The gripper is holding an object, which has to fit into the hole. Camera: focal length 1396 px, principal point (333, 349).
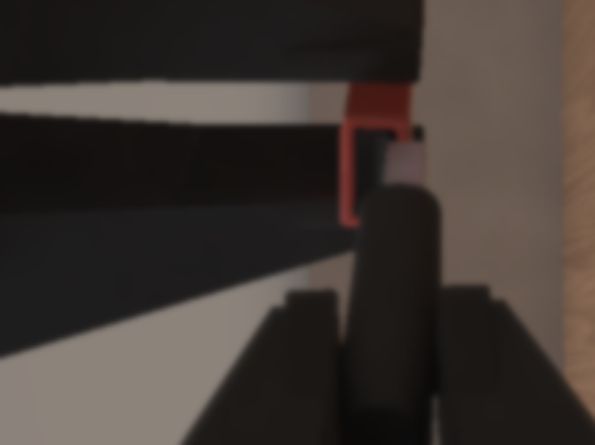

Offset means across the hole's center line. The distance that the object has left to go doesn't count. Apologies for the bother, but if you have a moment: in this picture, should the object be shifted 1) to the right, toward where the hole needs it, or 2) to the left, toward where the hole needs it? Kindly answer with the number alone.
2
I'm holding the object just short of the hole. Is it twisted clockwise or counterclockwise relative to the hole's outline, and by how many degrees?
Counterclockwise, 3.0 degrees.
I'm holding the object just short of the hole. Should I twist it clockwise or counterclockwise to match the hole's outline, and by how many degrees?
Clockwise, 3.0 degrees.
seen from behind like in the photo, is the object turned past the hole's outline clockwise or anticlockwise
anticlockwise
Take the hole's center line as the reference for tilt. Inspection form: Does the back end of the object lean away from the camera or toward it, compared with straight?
The back end leans 5.2° away from the camera.
